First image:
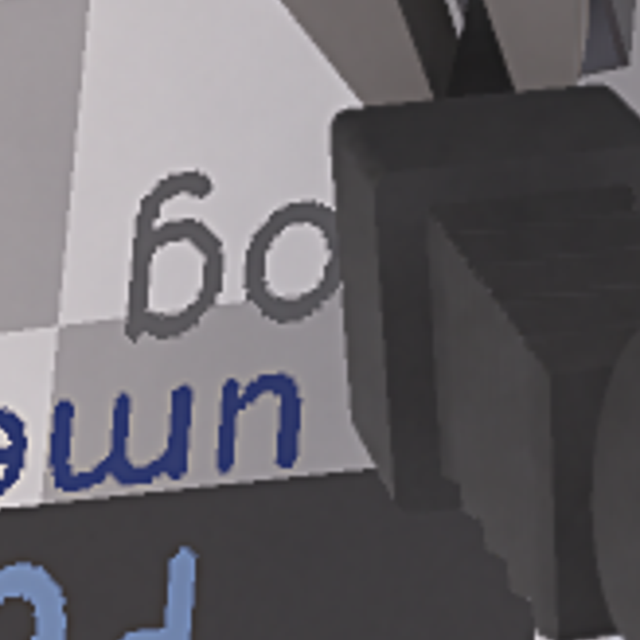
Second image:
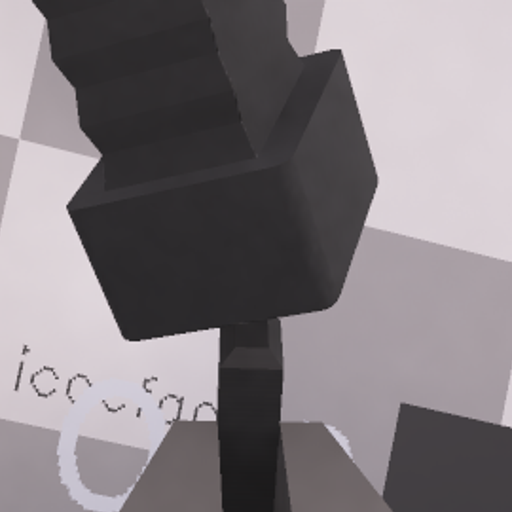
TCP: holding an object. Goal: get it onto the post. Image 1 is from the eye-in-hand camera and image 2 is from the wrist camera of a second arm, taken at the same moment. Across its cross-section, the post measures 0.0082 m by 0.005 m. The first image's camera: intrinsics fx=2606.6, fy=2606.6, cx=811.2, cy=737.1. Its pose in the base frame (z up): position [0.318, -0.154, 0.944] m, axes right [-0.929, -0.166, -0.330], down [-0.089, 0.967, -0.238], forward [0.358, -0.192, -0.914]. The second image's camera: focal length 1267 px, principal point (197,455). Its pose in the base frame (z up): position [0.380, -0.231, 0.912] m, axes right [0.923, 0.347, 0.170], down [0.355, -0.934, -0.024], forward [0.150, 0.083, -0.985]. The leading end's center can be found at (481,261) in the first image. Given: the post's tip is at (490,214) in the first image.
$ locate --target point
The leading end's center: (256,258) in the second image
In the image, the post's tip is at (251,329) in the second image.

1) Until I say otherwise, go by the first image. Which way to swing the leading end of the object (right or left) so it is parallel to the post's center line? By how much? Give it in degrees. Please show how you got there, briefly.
Leading end at (481,261)
20 mm back along its center line: (581,395)
If it were straight, that would be at (450,435)
The difference has a component of 121.5 px right
At about 19.11 px/mm, that's 121.5 / 19.11 = 6.4 mm
Its rear end leans asin(6.4 / 20) = 19° that way, so its leading end points left
So: 19 deg right
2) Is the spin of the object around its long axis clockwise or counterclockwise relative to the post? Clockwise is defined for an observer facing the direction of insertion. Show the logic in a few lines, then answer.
Across its leading end, its midline runs from (339,278) to (619,245)
Matched to the post, that would run from (346,312) to (614,211)
So it's rolled about 15° clockwise
So: Clockwise
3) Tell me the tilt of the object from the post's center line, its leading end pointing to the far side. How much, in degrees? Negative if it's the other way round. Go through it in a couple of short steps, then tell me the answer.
Leading end at (481,261)
20 mm back along its center line: (581,395)
If it were straight, that would be at (450,435)
The difference has a component of 51.8 px to the near side
At about 16.4 px/mm, that's 51.8 / 16.4 = 3.2 mm
Its rear end leans asin(3.2 / 20) = 9° that way, so its leading end points to the far side
So: +9
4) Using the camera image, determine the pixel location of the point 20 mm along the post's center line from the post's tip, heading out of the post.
(461,376)
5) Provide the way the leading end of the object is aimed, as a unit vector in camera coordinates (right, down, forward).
[-0.36, -0.50, 0.79]
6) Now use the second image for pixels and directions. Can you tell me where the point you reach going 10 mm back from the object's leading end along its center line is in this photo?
(214,140)
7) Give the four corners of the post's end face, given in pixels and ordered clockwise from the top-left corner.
(235,312), (267,313), (269,348), (235,347)
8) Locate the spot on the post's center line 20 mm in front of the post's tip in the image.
(265,81)
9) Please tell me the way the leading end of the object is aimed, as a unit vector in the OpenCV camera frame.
[0.33, 0.78, 0.53]
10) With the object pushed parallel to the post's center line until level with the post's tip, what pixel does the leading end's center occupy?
(252,329)
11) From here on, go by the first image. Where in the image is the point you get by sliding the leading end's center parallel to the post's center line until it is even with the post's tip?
(490,214)
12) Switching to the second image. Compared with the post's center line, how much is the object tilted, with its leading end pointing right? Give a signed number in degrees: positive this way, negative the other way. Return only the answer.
+21
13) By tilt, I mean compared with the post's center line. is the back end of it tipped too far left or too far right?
left
